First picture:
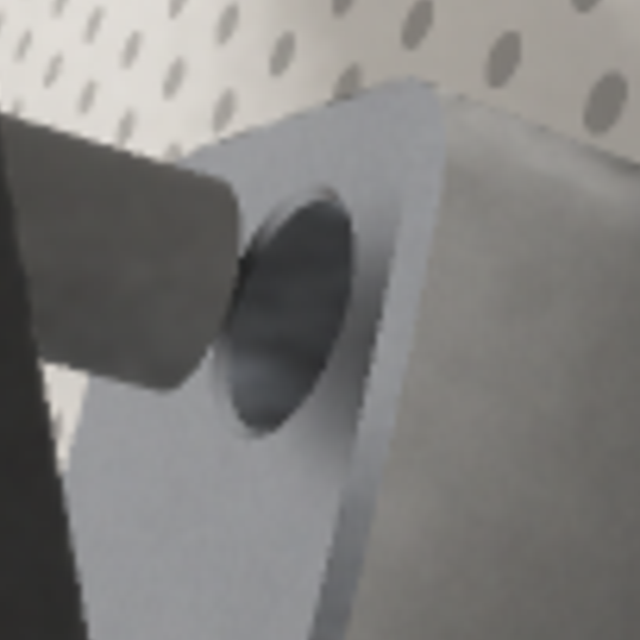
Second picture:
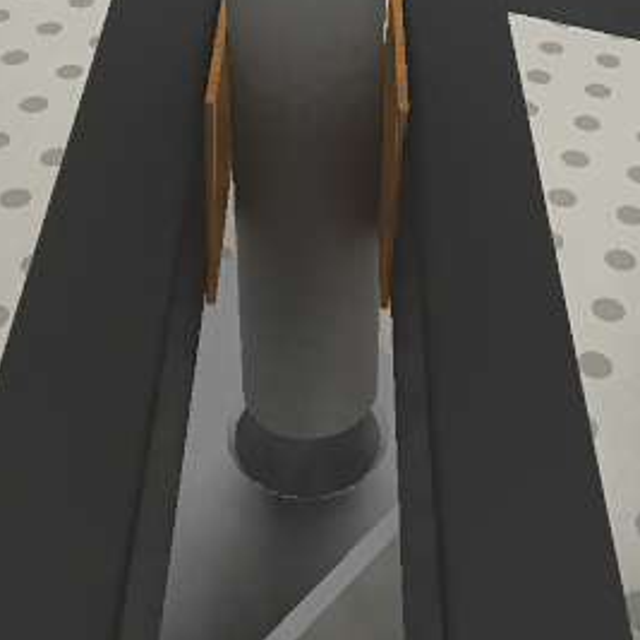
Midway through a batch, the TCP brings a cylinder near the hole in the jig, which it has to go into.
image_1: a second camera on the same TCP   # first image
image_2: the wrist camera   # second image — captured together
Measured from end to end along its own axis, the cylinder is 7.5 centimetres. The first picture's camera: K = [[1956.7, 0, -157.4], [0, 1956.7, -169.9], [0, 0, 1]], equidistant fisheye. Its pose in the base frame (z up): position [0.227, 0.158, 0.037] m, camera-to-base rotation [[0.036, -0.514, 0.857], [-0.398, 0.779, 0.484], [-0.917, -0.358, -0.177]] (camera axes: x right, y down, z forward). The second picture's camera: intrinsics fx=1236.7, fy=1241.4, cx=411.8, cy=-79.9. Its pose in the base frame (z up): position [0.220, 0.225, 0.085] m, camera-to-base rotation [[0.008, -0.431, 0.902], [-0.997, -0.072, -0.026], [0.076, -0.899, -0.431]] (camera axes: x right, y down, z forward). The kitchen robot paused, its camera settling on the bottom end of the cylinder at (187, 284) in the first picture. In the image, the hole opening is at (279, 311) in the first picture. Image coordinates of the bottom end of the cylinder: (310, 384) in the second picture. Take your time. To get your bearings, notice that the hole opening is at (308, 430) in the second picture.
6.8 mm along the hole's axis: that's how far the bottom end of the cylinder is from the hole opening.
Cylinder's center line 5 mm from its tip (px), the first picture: (116, 264)
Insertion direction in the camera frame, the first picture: [0.92, 0.36, 0.18]
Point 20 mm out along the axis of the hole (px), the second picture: (316, 283)
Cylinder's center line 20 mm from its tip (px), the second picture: (308, 230)
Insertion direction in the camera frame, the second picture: [-0.08, 0.90, 0.43]
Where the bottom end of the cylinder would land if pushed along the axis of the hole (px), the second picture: (308, 432)
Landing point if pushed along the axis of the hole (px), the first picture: (280, 314)
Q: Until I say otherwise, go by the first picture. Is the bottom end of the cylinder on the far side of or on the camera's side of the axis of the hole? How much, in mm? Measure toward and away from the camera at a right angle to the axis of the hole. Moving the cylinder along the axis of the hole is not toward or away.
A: 0.2 mm to the camera's side
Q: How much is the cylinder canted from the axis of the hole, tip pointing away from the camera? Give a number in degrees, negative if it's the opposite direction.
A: -1
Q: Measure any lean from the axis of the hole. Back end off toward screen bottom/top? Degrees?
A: Toward screen bottom, 2°
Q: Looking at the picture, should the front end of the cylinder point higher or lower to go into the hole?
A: lower
